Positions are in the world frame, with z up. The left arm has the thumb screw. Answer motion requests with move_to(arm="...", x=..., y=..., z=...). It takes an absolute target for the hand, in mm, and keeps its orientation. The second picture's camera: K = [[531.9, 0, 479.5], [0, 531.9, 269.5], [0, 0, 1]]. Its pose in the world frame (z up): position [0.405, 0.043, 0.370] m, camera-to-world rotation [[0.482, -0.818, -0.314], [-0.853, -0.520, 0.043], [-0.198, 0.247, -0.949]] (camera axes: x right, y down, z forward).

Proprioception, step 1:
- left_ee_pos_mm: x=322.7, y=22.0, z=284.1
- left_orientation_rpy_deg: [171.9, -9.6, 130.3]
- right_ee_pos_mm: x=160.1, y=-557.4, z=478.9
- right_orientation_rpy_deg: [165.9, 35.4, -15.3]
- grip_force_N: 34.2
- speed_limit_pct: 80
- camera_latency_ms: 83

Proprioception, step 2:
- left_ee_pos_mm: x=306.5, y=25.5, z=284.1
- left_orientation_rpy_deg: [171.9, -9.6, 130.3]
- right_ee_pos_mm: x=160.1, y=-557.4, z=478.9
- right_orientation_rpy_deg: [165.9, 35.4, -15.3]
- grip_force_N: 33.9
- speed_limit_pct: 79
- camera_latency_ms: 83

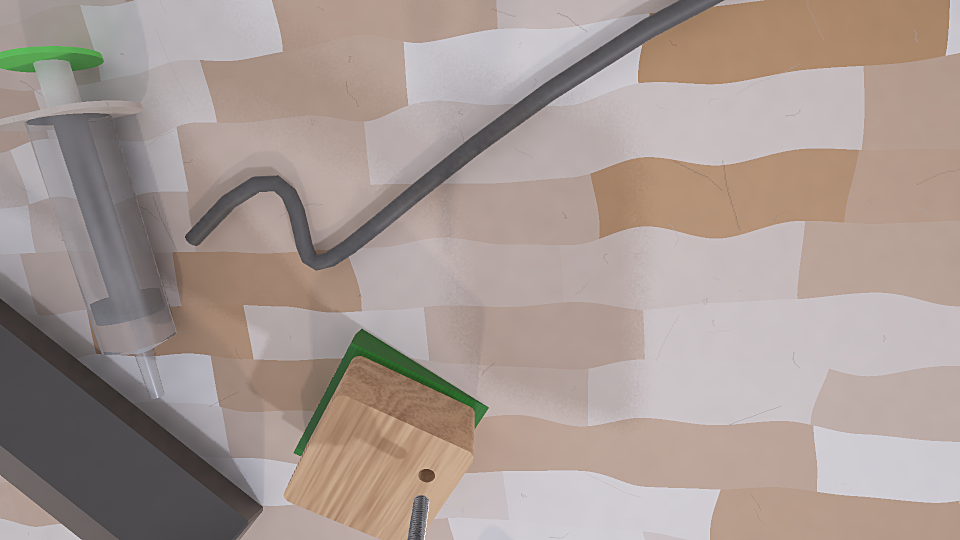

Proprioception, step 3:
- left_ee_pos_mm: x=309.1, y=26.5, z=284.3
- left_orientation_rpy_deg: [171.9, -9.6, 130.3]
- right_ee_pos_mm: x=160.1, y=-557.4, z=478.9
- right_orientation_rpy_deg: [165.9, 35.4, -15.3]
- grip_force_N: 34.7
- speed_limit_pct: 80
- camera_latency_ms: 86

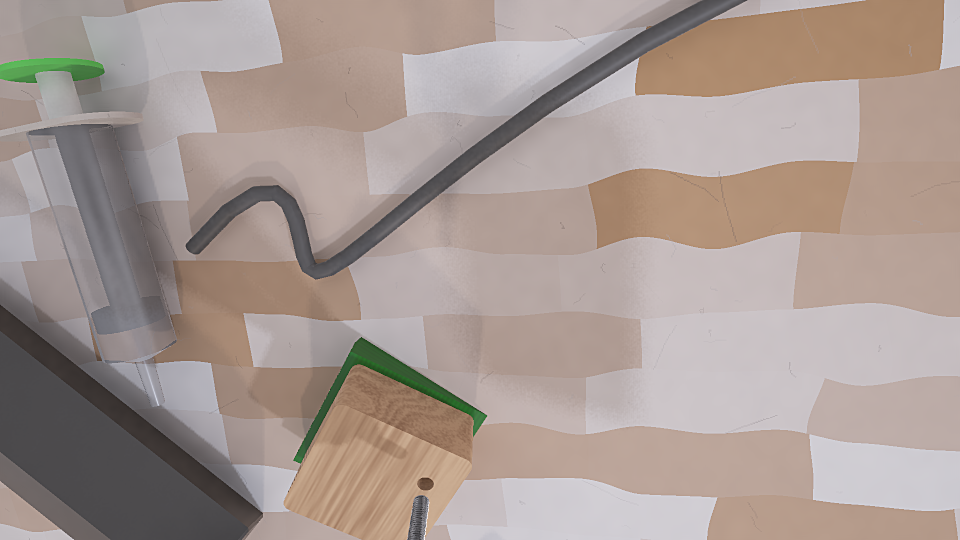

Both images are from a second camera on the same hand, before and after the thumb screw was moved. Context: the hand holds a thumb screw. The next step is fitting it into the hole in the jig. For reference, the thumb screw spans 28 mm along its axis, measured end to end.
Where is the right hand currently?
x=160.1, y=-557.4, z=478.9
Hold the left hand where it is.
move_to(arm="left", x=309.1, y=26.5, z=284.3)
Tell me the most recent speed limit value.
80%
